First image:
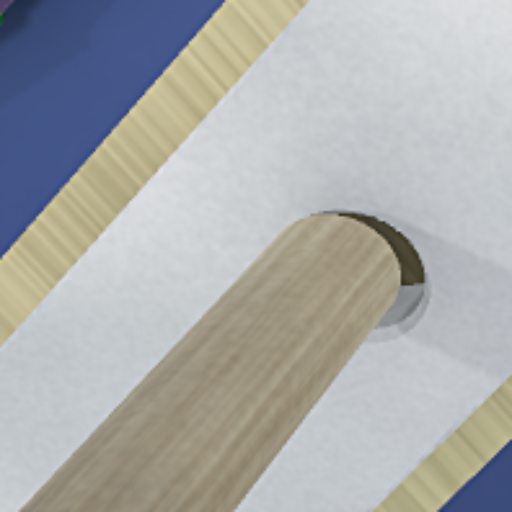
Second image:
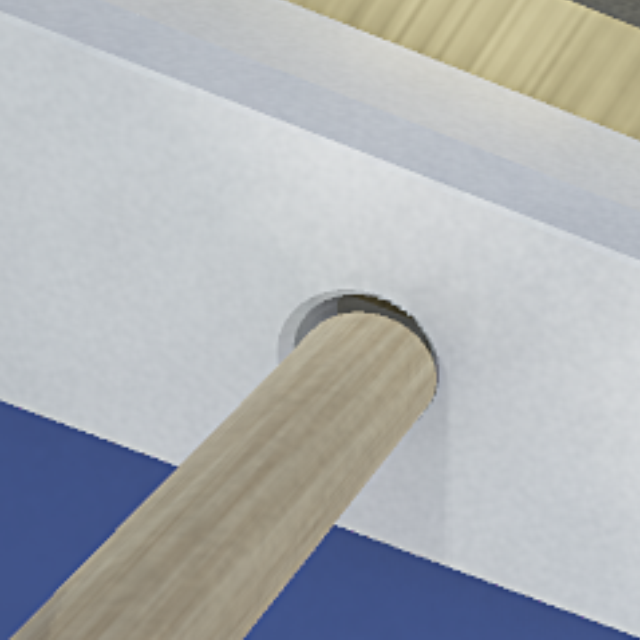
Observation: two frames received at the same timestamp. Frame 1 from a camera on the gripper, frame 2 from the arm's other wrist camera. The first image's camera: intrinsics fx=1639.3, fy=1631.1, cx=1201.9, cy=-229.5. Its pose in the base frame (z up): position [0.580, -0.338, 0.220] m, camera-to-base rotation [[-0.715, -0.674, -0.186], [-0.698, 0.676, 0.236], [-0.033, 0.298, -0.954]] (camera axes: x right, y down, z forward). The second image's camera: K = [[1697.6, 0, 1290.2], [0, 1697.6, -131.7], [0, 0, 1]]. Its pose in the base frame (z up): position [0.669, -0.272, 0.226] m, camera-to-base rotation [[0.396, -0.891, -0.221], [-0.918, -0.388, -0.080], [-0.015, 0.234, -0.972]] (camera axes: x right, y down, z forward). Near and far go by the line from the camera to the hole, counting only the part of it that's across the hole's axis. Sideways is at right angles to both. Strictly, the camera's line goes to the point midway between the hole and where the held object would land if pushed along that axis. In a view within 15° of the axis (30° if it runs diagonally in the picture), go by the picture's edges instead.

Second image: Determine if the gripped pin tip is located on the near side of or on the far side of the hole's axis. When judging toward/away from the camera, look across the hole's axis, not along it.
near side
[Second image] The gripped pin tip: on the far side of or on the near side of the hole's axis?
near side
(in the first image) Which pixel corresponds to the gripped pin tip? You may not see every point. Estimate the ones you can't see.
(341, 263)
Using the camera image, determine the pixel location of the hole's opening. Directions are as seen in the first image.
(353, 277)
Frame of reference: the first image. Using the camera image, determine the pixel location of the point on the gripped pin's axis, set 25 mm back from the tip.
(157, 481)
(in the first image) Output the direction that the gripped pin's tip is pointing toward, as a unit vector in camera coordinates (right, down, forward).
[-0.02, -0.28, 0.96]
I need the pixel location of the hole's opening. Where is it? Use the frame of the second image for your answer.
(358, 363)
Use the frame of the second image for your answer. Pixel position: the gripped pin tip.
(374, 364)
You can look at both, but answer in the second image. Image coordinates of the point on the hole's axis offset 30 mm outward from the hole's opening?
(86, 620)
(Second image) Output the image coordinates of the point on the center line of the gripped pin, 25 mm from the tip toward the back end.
(177, 587)
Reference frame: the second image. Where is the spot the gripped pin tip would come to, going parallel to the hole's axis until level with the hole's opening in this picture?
(383, 355)
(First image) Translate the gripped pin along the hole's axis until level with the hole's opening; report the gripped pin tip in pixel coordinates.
(349, 254)
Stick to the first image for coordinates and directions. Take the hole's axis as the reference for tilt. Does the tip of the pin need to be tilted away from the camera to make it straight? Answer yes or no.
no
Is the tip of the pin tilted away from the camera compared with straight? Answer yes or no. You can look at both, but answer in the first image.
yes
